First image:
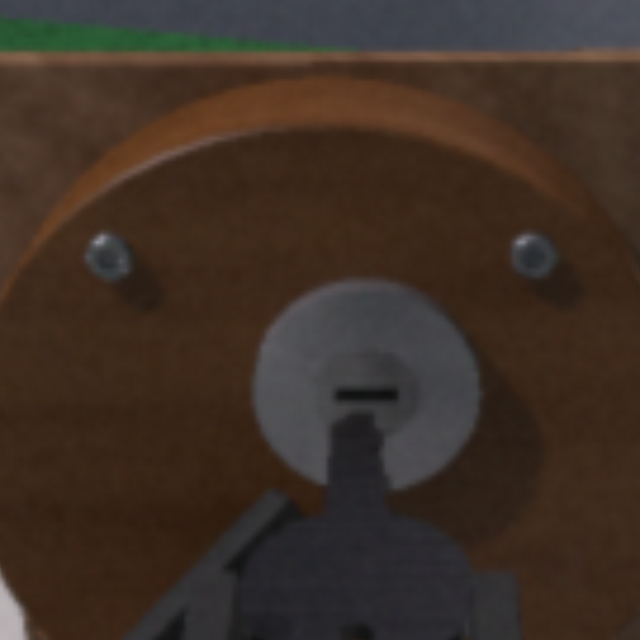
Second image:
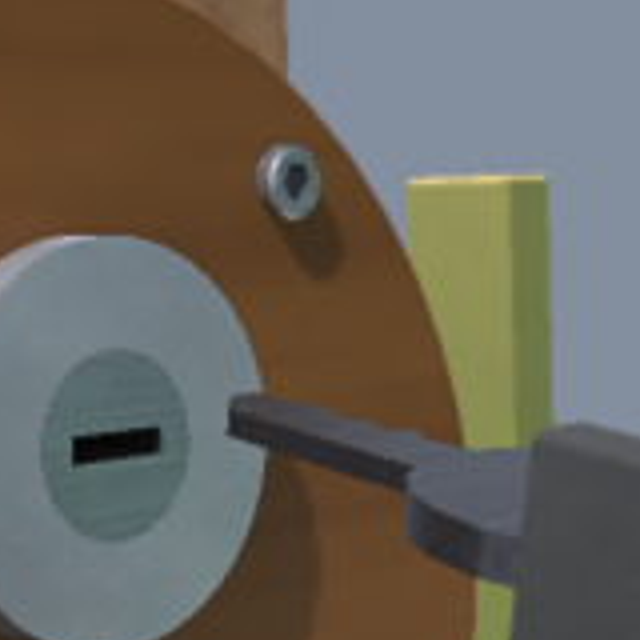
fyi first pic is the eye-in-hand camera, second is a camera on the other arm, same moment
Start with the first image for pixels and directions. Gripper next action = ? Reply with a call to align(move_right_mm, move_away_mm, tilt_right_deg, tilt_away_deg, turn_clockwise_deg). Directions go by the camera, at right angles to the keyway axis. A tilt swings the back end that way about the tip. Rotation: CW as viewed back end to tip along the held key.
align(0.2, 3.4, 0, -10, 0)
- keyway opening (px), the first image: [366, 395]
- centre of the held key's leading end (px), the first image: [364, 416]
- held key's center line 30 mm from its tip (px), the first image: [358, 579]
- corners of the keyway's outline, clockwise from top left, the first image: [334, 388], [398, 387], [398, 402], [335, 402]
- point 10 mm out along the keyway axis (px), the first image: [365, 428]
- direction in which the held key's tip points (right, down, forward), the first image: [0.00, -0.61, 0.80]
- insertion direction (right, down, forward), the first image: [-0.01, -0.46, 0.89]
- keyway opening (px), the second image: [117, 445]
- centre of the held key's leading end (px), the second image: [241, 407]
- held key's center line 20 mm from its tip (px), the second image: [459, 474]
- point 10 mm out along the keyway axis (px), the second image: [211, 453]
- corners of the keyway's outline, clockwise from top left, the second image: [71, 436], [160, 424], [161, 453], [72, 466]
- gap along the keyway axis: 13.3 mm
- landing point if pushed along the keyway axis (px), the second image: [114, 399]
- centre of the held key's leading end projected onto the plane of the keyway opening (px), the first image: [366, 372]
